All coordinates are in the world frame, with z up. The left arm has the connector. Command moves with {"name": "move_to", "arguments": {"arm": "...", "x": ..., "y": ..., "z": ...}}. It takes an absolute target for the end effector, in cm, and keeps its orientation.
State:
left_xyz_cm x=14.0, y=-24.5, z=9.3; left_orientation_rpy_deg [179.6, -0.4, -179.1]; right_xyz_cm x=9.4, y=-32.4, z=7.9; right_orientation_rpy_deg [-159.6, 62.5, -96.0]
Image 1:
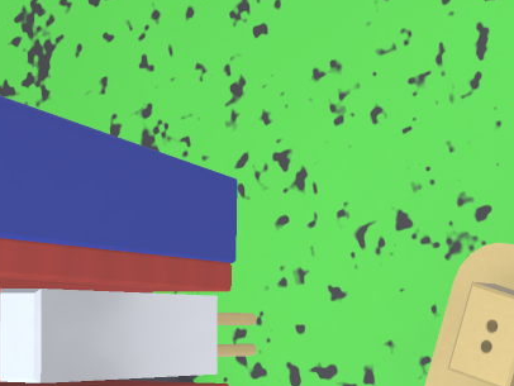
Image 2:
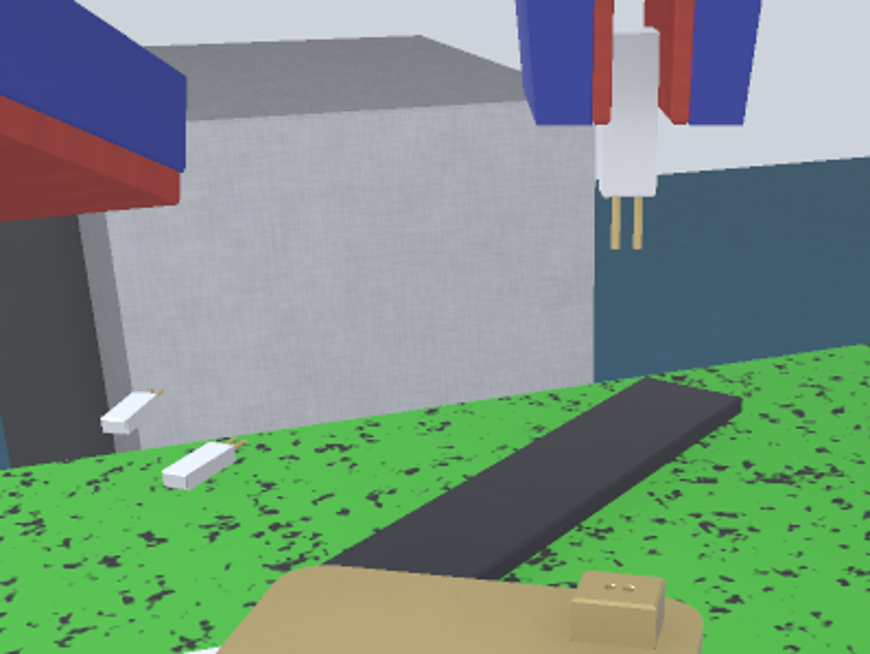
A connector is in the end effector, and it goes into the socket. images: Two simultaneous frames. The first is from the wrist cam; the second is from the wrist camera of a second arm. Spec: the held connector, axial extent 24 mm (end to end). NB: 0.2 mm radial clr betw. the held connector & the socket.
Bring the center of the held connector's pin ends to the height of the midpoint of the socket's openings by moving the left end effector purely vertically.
{"name": "move_to", "arguments": {"arm": "left", "x": 14.0, "y": -24.5, "z": 4.8}}
